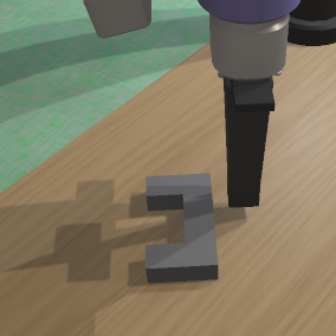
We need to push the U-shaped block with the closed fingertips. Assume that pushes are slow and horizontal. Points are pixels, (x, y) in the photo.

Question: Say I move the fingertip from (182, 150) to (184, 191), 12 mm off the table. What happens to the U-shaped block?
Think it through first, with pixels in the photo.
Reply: In the photo, it goes mostly down.
The center of mass is at (186, 225).
The push's line passes through the center of mass.
Pushing down, through the center of mass, slides it with almost no turn.
Answer: It slides along with almost no turn.
